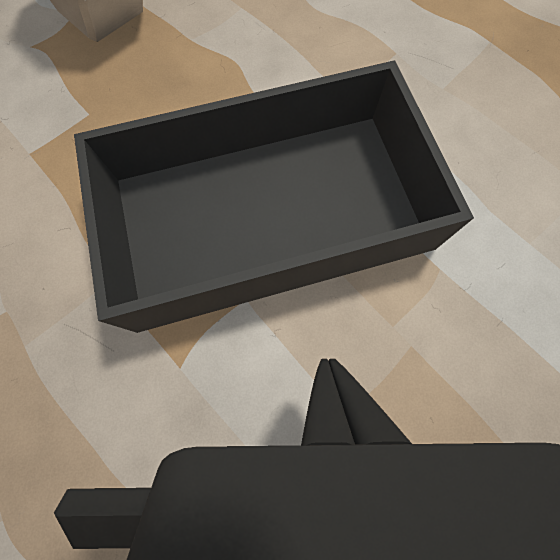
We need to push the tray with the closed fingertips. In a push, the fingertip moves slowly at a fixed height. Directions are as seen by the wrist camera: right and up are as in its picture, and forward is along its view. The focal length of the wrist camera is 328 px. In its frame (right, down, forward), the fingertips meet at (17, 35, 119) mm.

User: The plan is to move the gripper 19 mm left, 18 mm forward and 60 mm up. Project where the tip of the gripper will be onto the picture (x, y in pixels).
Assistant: (275, 218)

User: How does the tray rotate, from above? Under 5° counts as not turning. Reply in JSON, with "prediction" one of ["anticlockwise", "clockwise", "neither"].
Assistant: {"prediction": "neither"}

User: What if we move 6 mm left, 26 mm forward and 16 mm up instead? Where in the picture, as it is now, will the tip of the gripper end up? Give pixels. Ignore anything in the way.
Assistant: (304, 322)

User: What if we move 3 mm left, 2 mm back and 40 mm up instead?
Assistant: (320, 264)

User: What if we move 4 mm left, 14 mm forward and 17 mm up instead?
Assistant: (312, 324)

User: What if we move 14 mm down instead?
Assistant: (326, 415)

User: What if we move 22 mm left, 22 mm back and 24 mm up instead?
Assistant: (261, 317)

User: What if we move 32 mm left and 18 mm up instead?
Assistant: (236, 327)

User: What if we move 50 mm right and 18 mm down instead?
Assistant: (466, 426)
